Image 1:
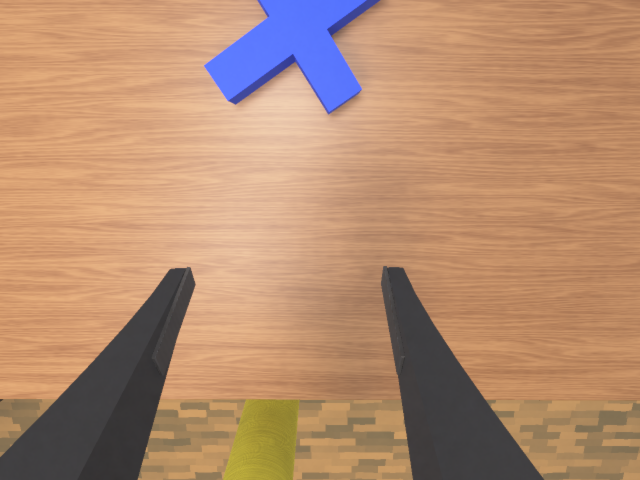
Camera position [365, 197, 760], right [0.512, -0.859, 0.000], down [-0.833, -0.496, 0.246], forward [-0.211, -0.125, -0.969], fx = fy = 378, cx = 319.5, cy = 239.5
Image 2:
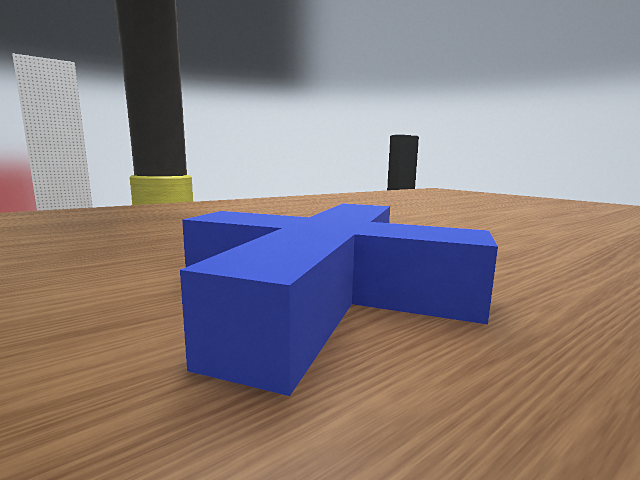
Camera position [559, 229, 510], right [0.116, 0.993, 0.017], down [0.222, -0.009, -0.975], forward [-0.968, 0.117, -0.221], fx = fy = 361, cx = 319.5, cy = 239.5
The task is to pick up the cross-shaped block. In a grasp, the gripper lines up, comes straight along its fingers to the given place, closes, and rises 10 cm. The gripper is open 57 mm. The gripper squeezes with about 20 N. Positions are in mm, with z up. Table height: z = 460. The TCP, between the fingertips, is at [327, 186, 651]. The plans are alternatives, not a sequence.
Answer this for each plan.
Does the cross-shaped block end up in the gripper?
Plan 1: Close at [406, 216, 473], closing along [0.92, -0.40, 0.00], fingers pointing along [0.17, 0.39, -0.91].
Yes.
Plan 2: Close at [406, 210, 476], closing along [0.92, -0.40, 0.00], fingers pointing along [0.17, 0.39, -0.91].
Yes.
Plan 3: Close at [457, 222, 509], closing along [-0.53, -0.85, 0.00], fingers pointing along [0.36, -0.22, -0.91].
No.
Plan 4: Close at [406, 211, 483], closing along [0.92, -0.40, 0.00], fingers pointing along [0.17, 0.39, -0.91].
Yes.
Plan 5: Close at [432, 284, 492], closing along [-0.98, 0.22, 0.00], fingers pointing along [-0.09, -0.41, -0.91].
No.
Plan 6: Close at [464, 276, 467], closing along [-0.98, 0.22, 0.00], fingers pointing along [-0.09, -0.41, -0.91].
No.
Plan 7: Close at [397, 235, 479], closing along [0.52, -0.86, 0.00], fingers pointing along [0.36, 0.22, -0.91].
No.
